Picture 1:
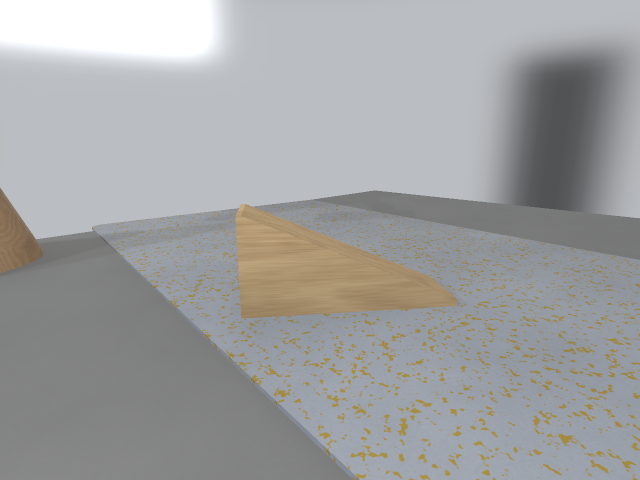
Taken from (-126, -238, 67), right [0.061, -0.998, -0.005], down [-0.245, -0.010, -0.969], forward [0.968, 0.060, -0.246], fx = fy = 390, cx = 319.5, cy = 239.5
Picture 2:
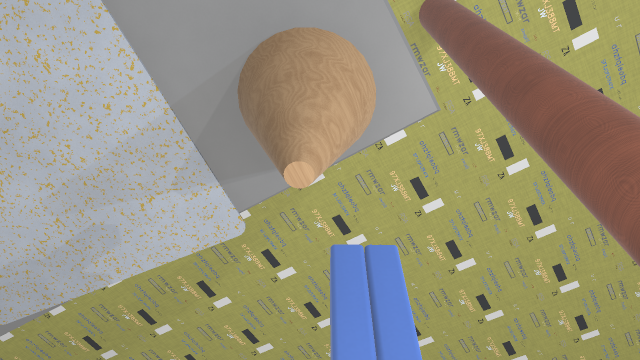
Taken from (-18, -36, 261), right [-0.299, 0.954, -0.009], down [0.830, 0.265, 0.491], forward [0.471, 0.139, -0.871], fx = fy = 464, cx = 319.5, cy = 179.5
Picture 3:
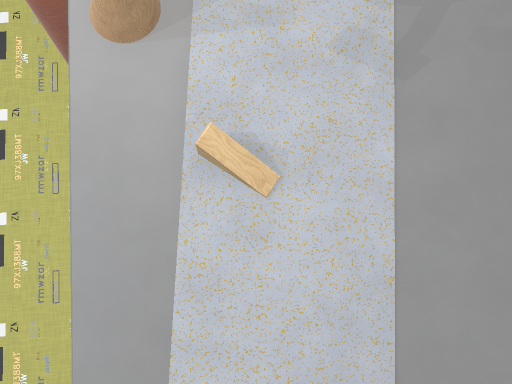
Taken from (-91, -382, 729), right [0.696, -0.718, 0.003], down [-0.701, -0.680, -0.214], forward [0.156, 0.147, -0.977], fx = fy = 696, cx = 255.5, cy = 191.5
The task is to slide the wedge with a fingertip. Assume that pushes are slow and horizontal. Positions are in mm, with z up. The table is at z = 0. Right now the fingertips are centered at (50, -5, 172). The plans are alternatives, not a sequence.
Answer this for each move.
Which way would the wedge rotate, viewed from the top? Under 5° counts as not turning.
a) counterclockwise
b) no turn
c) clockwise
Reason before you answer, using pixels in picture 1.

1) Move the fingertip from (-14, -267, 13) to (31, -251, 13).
Center of mass: (317, 269)
Path: (438, 320) to (373, 272)
Looking along the push, its line passes 23 mm right of the center of mass.
Pushing on the right turns it counterclockwise.
Answer: a

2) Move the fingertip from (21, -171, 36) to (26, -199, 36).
Center of mass: (317, 269)
Path: (173, 223) to (248, 221)
The line of the push goes through the center of mass.
That leaves almost no lever to turn it.
Answer: b

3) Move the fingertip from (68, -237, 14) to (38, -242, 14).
Center of mass: (317, 269)
Path: (341, 246) to (353, 264)
Looking along the push, its line passes 17 mm left of the center of mass.
Pushing on the left turns it clockwise.
Answer: c

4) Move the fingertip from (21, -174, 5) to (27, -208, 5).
Center of mass: (317, 269)
Path: (187, 294) to (272, 290)
The line of the push goes through the center of mass.
That leaves almost no lever to turn it.
Answer: b
